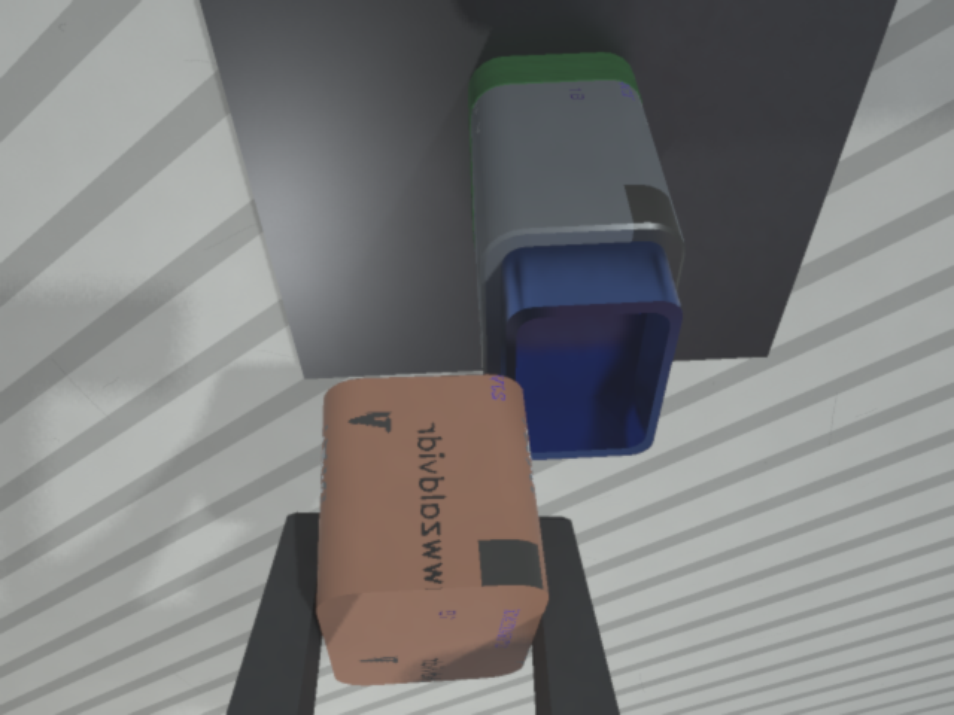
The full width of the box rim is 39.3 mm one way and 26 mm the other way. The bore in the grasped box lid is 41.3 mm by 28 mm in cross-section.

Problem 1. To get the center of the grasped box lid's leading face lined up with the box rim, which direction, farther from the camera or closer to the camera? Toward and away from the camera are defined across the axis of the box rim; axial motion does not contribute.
Closer

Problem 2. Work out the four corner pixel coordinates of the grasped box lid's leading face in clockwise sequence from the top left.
(319, 378), (526, 372), (501, 501), (340, 508)

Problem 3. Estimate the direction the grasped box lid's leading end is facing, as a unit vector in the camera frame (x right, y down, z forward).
[-0.08, -0.82, 0.57]

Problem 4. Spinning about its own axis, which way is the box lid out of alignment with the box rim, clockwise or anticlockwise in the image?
It's out clockwise.

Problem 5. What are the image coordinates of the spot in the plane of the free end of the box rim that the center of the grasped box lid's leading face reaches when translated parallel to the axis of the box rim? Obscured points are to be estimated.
(422, 435)

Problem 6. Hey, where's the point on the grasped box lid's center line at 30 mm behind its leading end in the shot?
(431, 626)

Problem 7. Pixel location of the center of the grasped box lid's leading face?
(423, 448)

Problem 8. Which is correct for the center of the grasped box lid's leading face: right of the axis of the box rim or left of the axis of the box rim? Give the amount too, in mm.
Left, 28 mm

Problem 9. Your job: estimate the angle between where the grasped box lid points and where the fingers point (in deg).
11 degrees

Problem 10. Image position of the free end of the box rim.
(586, 389)

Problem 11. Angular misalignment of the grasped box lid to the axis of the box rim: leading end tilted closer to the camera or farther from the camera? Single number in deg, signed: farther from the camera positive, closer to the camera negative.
-6

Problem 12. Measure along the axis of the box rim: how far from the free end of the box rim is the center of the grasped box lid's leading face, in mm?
3 mm
